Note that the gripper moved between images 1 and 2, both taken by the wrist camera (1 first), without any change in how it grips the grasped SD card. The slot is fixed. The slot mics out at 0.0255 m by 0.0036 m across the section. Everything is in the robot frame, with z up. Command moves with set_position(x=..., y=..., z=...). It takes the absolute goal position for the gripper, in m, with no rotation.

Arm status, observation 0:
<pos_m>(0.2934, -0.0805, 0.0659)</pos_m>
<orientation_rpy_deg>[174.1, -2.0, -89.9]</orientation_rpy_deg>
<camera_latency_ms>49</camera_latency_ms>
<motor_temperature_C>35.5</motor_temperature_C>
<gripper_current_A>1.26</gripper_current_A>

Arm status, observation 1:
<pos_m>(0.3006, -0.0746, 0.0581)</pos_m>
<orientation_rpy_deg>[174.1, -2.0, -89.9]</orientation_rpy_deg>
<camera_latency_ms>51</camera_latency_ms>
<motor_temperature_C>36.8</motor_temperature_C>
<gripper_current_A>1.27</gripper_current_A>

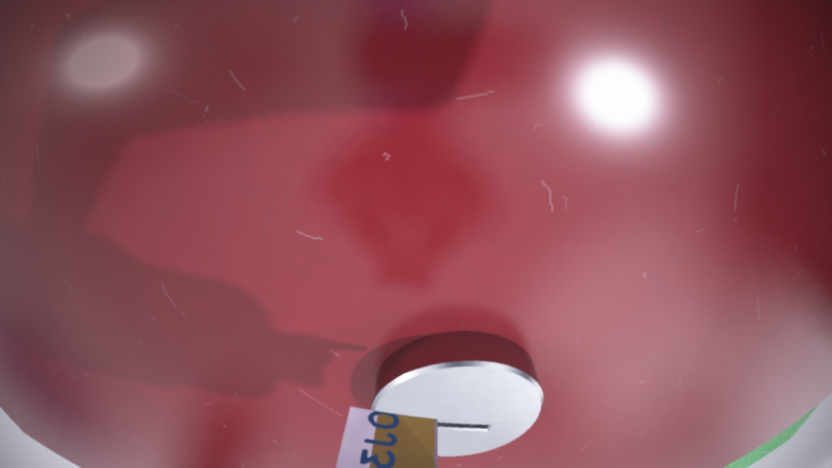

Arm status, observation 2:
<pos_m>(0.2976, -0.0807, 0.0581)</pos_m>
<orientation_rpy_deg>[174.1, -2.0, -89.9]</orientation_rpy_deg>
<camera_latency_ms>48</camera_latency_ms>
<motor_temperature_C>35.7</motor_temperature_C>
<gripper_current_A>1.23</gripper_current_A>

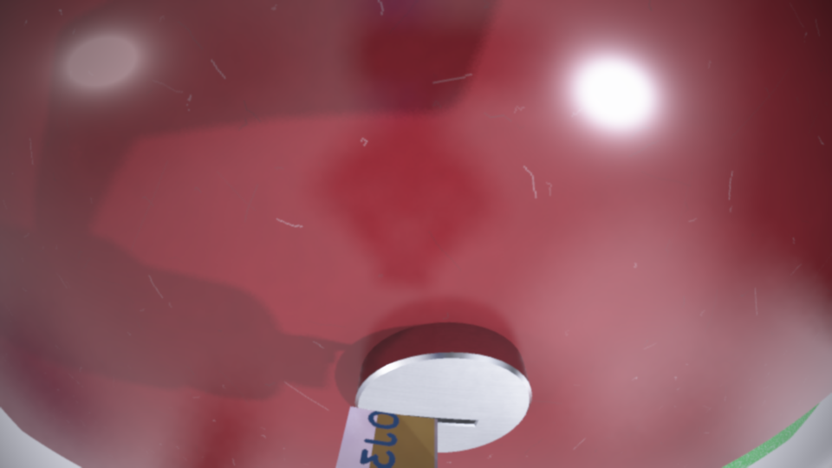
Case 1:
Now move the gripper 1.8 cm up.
set_position(x=0.2976, y=-0.0807, z=0.0761)
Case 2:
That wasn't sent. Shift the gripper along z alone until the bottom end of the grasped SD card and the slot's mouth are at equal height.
set_position(x=0.2976, y=-0.0807, z=0.0415)
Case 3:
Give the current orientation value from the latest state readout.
[174.1, -2.0, -89.9]
